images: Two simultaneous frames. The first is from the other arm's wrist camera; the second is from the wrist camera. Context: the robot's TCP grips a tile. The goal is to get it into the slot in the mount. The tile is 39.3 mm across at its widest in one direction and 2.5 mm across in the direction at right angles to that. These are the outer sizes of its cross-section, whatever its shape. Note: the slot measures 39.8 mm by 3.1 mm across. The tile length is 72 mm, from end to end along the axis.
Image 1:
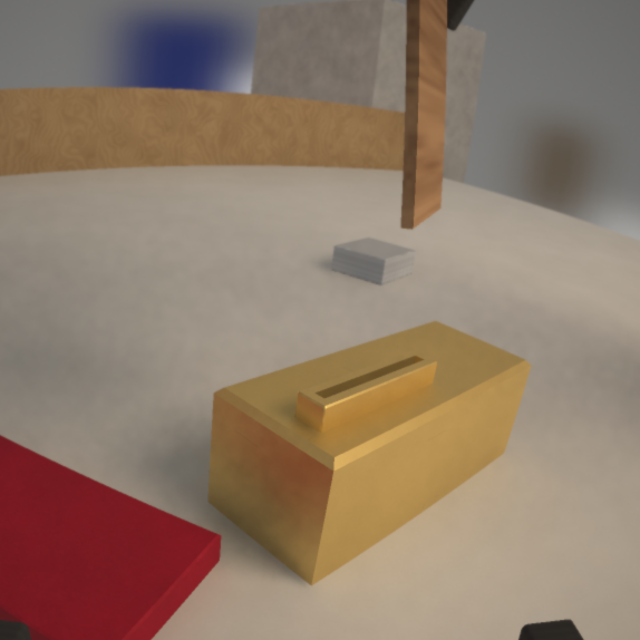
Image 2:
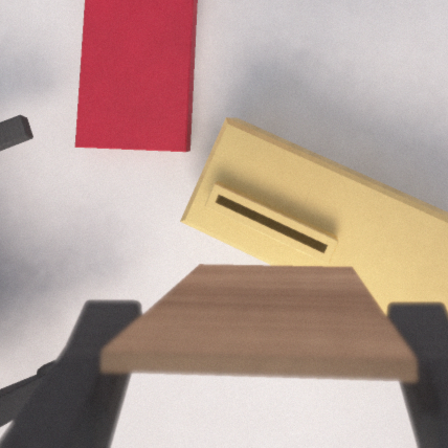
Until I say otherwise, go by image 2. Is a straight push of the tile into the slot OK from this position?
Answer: No. Swing the tile's tail end 6.4° down in the image, pivoting on its tip. Roll it 23.9° clockwise, as seen from its tail end. Move the tile 3 mm left and 4 mm up in the image. Then push it straight in.
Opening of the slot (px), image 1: [374, 374]
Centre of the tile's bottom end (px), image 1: [423, 217]
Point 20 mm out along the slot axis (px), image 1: [388, 297]
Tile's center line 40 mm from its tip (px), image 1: [429, 42]
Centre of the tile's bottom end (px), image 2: [275, 270]
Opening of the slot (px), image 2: [270, 223]
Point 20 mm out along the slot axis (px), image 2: [266, 236]
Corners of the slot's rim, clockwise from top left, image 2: [218, 194], [327, 245], [324, 253], [214, 202]
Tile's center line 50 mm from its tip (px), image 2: [265, 320]
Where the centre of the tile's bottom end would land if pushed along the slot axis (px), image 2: [280, 236]
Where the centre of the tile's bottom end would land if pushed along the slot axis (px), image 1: [394, 374]
